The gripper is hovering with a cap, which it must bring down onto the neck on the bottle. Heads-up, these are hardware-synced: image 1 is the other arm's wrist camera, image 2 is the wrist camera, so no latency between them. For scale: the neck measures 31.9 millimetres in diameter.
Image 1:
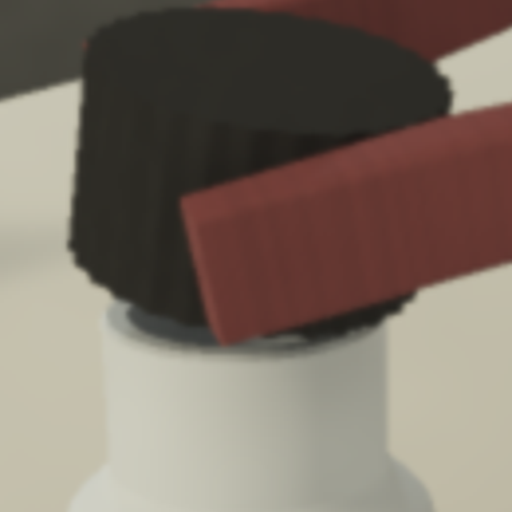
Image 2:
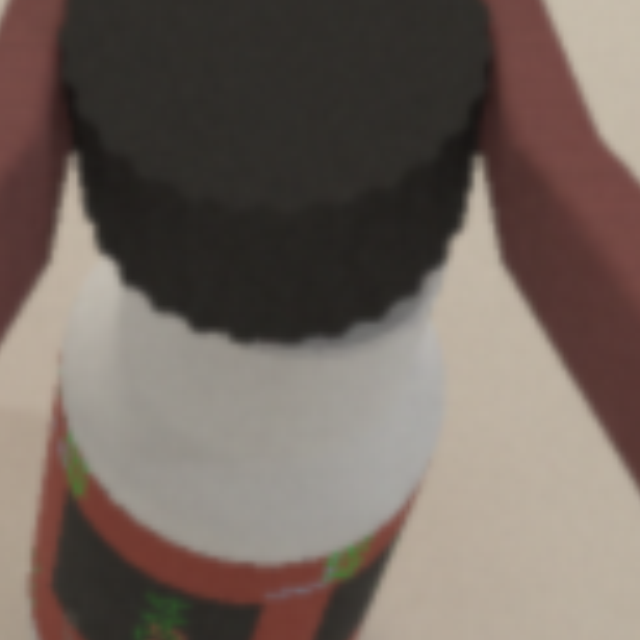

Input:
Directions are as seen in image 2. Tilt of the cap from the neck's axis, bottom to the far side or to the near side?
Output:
Far side
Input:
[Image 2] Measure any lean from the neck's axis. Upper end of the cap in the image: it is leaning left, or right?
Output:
left
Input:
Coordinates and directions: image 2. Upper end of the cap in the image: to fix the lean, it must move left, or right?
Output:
right
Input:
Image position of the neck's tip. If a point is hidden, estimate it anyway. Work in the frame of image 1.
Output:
(243, 308)
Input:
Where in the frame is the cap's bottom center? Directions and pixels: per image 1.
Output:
(244, 257)
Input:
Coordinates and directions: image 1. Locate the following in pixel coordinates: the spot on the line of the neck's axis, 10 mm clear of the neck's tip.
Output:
(240, 222)
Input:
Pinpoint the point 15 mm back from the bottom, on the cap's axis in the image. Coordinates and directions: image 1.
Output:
(261, 128)
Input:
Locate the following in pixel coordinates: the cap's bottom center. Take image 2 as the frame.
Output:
(275, 163)
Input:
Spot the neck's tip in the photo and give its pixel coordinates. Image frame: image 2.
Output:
(295, 216)
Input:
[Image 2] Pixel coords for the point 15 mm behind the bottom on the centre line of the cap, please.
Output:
(275, 70)
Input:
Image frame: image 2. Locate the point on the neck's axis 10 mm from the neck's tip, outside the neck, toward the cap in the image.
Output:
(313, 151)
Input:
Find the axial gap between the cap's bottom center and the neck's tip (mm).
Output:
6.9
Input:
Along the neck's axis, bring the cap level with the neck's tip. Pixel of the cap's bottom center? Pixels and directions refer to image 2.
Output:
(264, 208)
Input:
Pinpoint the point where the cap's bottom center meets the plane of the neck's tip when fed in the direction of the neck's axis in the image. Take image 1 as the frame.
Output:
(246, 317)
